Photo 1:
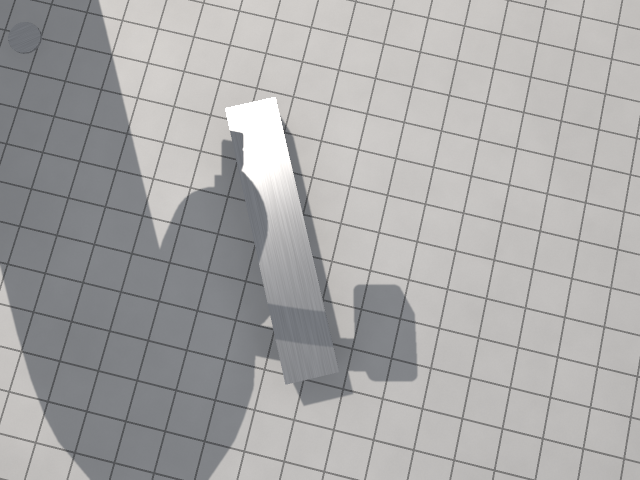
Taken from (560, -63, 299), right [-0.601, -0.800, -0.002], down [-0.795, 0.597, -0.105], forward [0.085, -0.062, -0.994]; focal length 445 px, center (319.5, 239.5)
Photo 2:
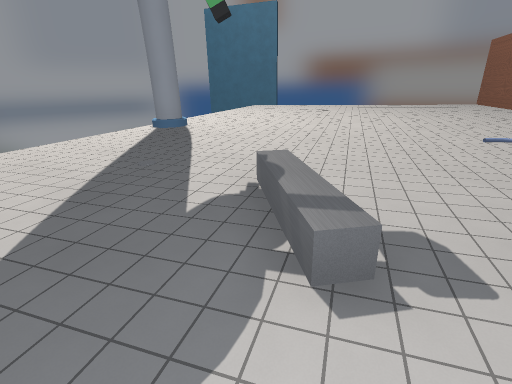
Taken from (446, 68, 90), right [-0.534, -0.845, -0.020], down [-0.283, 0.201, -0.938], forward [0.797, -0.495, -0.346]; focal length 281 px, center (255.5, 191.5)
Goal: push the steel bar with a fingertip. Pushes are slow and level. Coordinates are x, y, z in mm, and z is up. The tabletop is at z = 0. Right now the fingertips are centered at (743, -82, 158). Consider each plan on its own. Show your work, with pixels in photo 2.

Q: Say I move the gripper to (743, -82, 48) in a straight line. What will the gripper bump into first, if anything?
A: Path of the gripper's tip: (223, 17) to (229, 127)
Height above the table: 158 mm to 48 mm
Nothing is in the way.
Answer: Nothing

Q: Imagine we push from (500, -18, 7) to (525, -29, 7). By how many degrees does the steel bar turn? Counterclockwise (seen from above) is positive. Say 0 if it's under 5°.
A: Center of mass: (294, 193)
Path: (368, 304) to (340, 264)
The line of the push goes through the center of mass.
That leaves almost no lever to turn it.
Answer: 0
